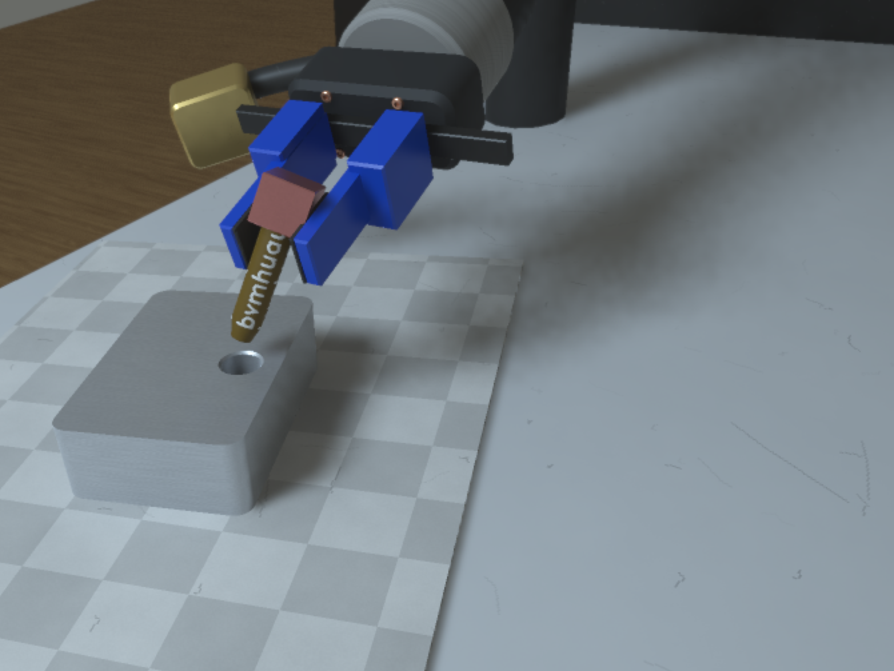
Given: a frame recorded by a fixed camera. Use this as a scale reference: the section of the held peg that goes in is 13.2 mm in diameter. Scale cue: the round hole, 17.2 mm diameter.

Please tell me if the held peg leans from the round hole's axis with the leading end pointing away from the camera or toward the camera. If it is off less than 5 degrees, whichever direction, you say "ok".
Toward

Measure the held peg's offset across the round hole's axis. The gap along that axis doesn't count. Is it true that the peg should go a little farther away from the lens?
No

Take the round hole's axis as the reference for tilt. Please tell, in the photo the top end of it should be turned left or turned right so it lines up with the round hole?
left

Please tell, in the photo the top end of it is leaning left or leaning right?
right
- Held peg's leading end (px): (241, 337)
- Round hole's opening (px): (240, 362)
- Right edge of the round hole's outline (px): (261, 359)
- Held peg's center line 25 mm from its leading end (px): (260, 282)
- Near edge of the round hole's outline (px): (242, 373)
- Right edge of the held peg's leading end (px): (251, 340)
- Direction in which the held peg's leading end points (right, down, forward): [-0.32, 0.83, 0.45]
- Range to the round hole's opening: 38.9 cm
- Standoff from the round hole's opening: 11 mm
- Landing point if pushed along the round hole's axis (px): (244, 359)
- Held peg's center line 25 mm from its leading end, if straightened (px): (233, 283)
